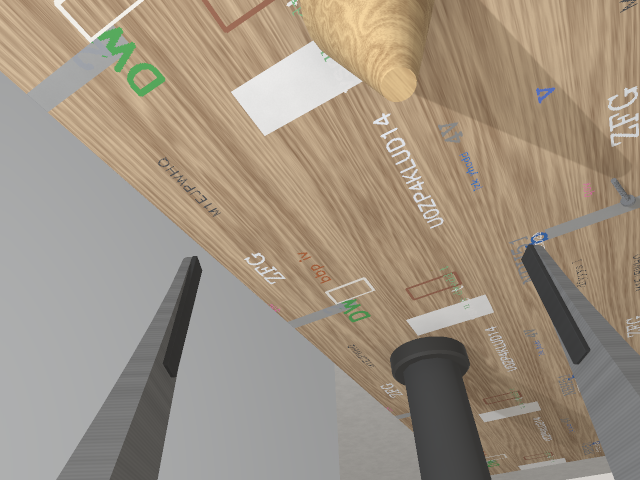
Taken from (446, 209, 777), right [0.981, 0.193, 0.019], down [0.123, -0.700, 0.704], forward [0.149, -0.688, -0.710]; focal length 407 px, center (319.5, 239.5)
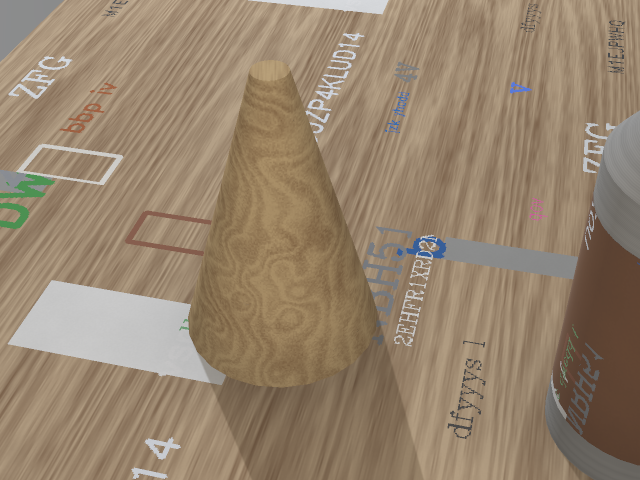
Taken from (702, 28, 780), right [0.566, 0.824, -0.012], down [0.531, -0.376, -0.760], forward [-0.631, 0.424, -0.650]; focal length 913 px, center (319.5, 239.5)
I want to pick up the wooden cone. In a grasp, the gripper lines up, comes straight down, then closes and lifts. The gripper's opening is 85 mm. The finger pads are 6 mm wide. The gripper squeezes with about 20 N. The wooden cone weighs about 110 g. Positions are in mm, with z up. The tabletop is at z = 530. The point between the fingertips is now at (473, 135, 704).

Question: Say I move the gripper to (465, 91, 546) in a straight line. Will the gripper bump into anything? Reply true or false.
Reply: false
